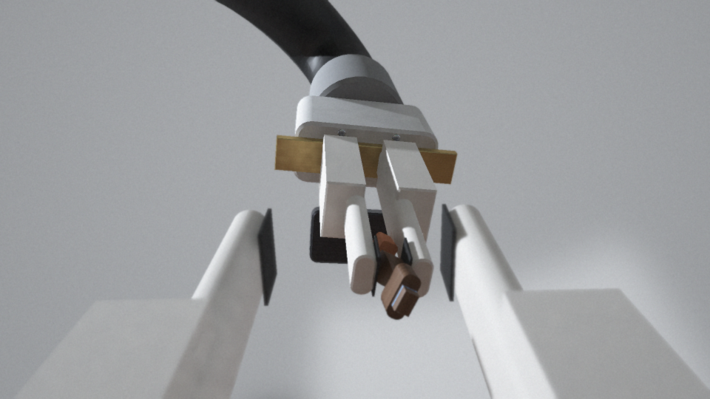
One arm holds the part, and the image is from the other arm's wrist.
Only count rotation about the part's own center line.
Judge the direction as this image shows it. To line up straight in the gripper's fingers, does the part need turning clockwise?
no
